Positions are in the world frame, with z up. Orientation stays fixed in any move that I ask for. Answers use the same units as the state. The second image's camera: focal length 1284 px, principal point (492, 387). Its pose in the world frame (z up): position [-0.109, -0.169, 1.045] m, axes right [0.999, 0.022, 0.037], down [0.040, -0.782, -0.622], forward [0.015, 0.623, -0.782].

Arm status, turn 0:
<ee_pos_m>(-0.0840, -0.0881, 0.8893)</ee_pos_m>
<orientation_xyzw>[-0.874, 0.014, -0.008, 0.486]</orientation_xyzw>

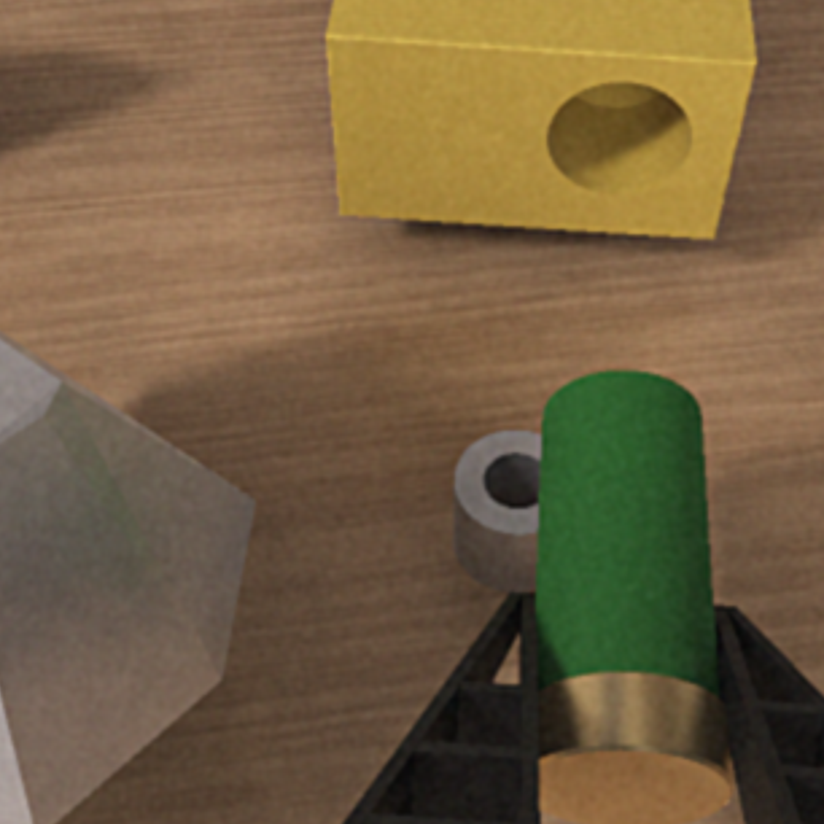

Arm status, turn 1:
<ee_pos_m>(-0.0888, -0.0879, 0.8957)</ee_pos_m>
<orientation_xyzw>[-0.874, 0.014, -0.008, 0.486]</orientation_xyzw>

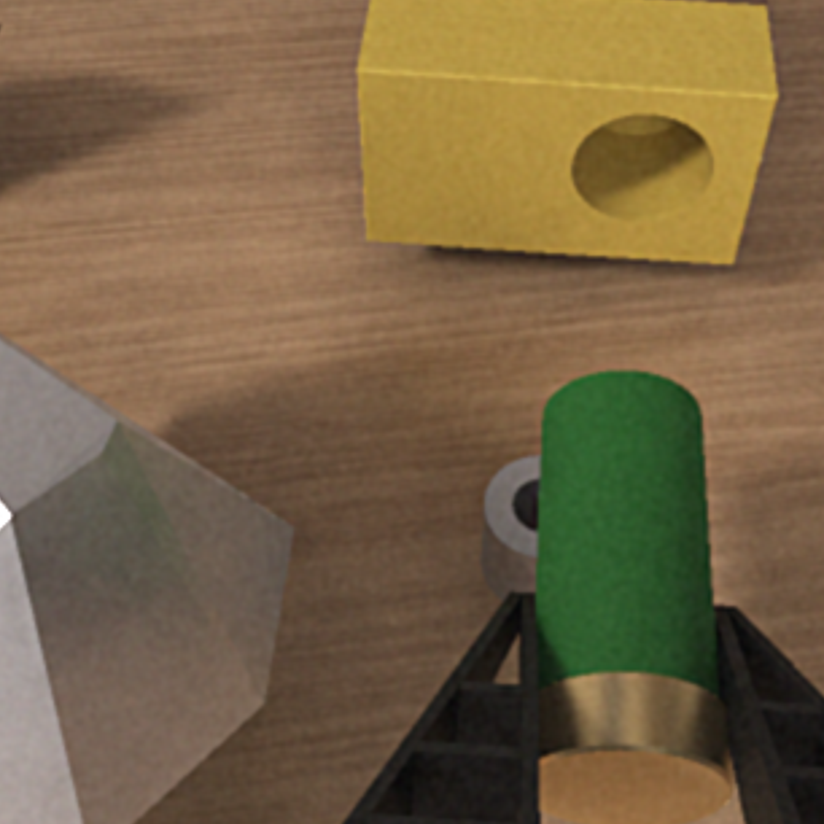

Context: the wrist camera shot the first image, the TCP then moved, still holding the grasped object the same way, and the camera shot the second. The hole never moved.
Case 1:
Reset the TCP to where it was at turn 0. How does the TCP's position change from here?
(0.0048, -0.0002, -0.0064)
